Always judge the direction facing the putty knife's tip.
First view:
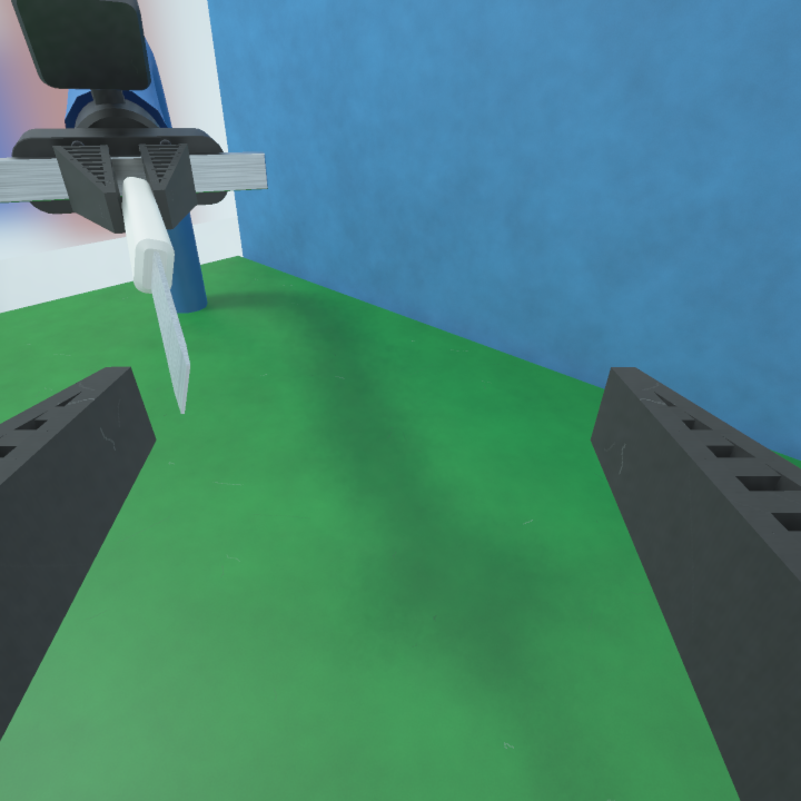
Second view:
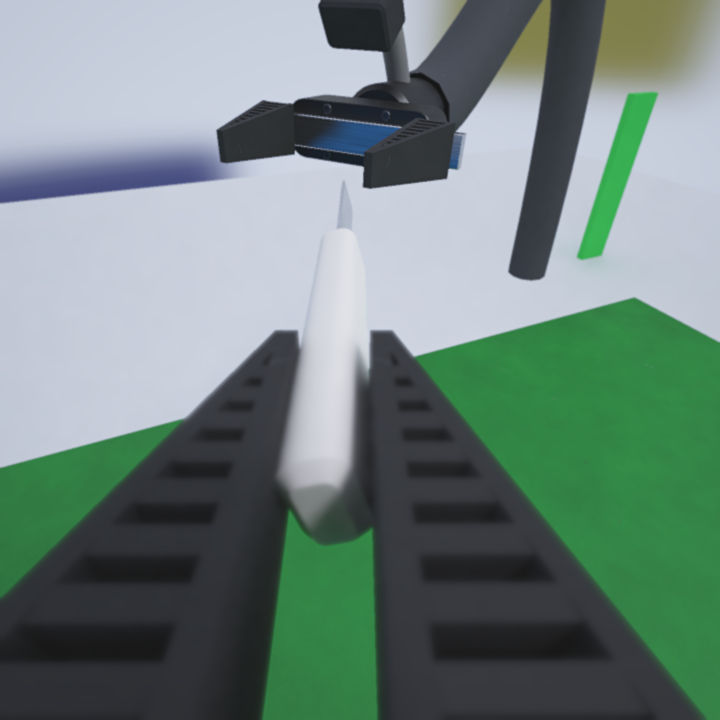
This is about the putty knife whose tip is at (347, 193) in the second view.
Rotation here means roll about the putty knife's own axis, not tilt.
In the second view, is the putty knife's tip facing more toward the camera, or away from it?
Away
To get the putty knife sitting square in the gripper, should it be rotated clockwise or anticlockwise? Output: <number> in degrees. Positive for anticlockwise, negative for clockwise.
16
